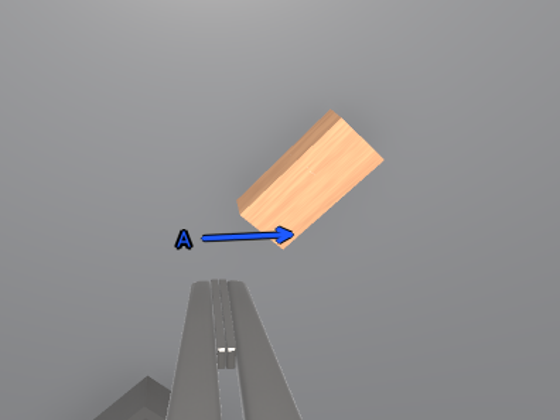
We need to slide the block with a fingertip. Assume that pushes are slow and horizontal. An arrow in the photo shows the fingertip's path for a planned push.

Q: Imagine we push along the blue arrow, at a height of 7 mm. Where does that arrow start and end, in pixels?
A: From [203, 238] to [289, 234]

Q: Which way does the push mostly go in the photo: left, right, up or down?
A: right

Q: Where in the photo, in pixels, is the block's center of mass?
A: [306, 181]

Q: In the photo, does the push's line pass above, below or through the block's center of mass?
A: Below it

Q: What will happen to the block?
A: It slides, and turns counterclockwise by about 25° (seen from above).
